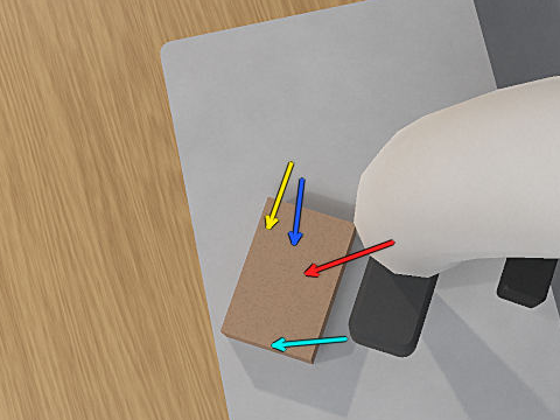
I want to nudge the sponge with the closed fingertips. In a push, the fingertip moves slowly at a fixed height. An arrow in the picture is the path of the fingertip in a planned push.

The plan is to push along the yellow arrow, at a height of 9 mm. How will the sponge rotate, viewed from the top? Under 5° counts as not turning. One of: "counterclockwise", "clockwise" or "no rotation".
counterclockwise
